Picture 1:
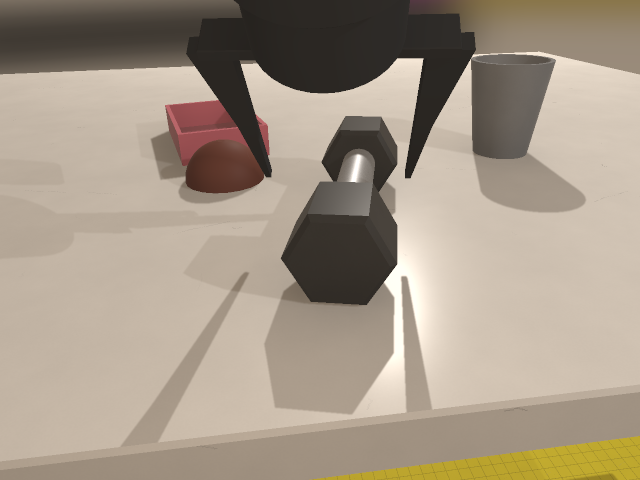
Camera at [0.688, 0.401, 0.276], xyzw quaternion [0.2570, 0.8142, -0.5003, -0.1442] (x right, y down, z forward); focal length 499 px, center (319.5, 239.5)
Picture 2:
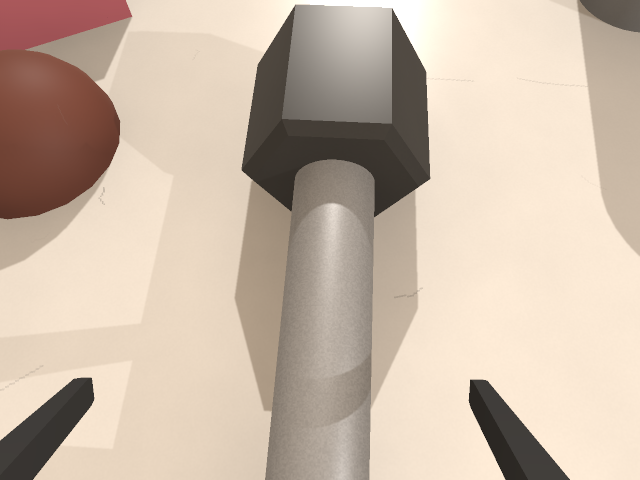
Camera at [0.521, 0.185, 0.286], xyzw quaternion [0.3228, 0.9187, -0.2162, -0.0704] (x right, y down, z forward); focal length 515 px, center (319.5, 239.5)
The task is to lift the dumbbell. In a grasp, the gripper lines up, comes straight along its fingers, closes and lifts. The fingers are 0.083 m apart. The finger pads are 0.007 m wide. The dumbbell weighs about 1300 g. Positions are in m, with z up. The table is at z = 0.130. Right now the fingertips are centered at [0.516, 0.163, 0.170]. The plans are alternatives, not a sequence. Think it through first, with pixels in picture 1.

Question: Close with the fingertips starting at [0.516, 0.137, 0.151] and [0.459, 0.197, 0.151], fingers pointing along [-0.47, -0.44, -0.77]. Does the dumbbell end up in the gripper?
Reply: Open fingertips: [314, 190] and [439, 197]
Their height above the table: 0.021 m
Way in: clear.
The fingers overlap it by 0.023 m from their tips.
Width at the pads: 0.023 m
Once gripped, the pads press on it head-on.
Weight: about 1300 g
Center of mass: [353, 188]
The pads can hold that.
Answer: Yes

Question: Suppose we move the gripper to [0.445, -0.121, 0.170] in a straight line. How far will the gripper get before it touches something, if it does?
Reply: Path of the gripper's tip: [337, 174] to [239, 92]
Height above the table: 0.040 m to 0.040 m
After 0.067 m, a finger hits the dumbbell at [363, 142].
Answer: About 0.067 m

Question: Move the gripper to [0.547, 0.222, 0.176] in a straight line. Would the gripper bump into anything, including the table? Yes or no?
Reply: Path of the gripper's tip: [337, 174] to [355, 207]
Height above the table: 0.040 m to 0.046 m
Nothing is in the way.
Answer: No

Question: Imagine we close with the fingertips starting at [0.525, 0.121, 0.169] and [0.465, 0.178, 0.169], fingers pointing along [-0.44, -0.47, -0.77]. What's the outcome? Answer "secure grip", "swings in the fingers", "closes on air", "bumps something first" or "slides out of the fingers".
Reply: Open fingertips: [289, 161] and [414, 164]
Their height above the table: 0.039 m
Way in: clear.
Between the pads: nothing. They close 0.001 m short of it.
Answer: closes on air

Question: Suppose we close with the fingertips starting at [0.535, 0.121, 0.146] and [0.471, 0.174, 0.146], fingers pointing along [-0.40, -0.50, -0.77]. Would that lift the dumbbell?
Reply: Open fingertips: [278, 196] and [401, 198]
Their height above the table: 0.016 m
Way in: clear.
The fingers overlap it by 0.030 m from their tips.
Width at the pads: 0.024 m
Once gripped, the pads press on it head-on.
Weight: about 1300 g
Center of mass: [353, 188]
The pads can hold that.
Answer: Yes.
